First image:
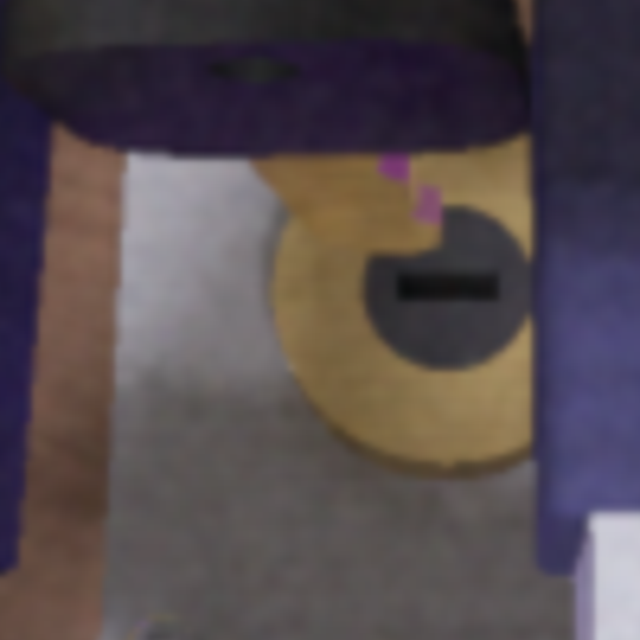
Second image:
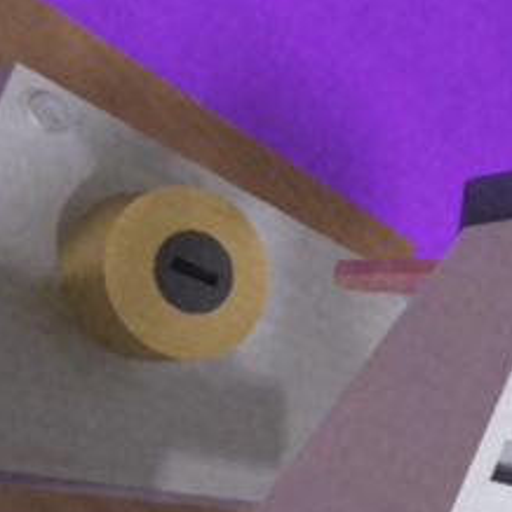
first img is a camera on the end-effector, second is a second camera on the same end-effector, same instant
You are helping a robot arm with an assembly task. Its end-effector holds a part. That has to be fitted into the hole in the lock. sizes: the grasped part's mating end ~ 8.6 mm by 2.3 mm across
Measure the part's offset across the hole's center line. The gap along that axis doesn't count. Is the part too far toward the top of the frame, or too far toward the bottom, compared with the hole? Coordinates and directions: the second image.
Too far toward the bottom
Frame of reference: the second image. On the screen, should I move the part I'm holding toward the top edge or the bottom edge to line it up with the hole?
top
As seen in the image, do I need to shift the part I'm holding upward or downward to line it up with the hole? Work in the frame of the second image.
upward
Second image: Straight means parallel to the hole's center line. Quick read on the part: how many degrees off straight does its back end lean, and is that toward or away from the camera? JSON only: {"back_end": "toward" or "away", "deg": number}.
{"back_end": "toward", "deg": 7}
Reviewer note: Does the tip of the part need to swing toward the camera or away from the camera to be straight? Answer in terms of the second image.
The tip needs to swing 7° toward the camera.
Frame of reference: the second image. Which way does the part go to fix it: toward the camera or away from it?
Away from the camera, 5 mm.
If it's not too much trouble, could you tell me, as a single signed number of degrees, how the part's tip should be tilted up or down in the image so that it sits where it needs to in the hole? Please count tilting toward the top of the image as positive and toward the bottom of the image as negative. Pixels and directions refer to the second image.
-3°
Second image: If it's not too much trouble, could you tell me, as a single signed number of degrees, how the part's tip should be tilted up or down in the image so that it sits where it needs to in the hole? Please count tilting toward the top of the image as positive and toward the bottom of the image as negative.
-3°
